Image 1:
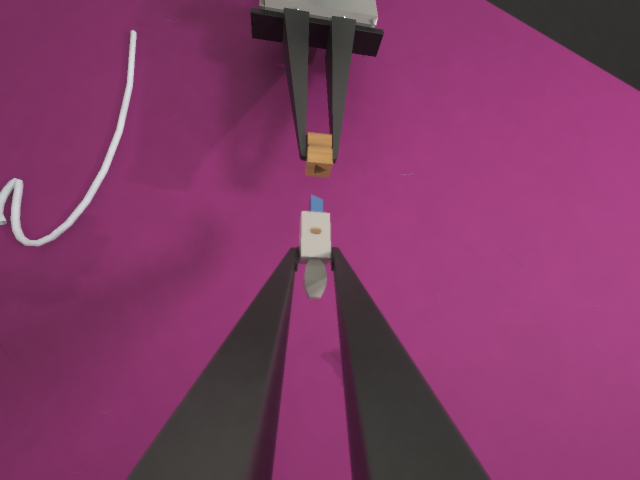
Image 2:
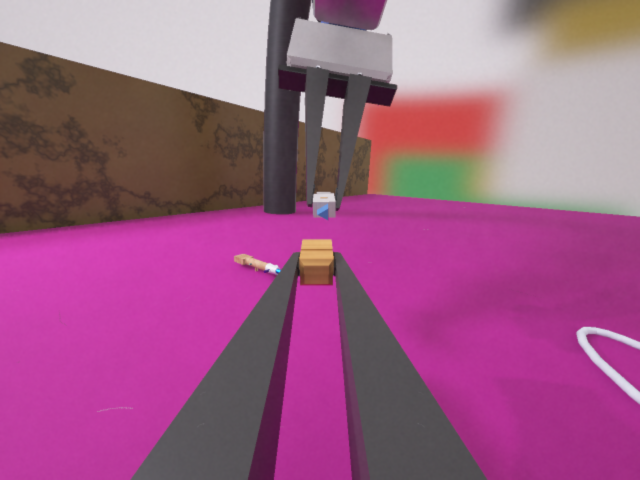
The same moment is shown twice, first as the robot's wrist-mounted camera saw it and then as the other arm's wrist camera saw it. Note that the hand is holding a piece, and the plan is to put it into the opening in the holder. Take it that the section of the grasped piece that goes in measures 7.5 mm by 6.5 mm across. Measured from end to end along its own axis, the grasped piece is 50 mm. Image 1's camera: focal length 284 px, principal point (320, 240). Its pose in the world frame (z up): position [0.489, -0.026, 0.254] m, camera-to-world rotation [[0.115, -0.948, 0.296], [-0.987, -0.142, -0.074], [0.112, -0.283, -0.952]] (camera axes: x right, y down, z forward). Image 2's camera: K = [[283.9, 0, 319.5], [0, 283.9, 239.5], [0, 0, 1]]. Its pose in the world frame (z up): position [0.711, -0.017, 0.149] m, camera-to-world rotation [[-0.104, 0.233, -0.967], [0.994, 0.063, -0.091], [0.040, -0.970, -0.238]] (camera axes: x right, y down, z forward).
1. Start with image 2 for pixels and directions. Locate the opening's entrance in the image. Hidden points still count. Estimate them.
(317, 251)
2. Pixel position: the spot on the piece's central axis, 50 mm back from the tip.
(323, 195)
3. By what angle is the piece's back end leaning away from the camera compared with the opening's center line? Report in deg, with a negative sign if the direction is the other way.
0
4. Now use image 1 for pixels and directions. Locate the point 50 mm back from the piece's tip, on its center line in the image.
(314, 297)
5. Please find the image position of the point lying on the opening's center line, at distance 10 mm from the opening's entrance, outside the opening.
(318, 184)
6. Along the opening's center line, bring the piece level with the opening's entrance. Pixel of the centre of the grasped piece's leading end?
(314, 156)
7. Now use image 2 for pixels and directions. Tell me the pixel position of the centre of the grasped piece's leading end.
(324, 214)
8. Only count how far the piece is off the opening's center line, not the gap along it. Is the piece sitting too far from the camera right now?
No
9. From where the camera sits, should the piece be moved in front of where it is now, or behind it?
behind
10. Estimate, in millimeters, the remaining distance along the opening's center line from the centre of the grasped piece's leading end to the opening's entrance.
26.6 mm
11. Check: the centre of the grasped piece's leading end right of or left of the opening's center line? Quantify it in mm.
Right, 4.2 mm
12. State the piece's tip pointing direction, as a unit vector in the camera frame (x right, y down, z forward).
[0.00, 0.37, -0.93]
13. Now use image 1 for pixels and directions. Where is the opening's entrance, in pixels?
(318, 170)
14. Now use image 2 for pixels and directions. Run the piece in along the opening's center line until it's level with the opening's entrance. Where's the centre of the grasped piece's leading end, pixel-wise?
(325, 230)
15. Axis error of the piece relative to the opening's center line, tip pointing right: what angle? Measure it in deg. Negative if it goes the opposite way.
0
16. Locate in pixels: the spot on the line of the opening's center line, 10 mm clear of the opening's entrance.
(317, 243)
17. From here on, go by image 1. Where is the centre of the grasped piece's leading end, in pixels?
(314, 198)
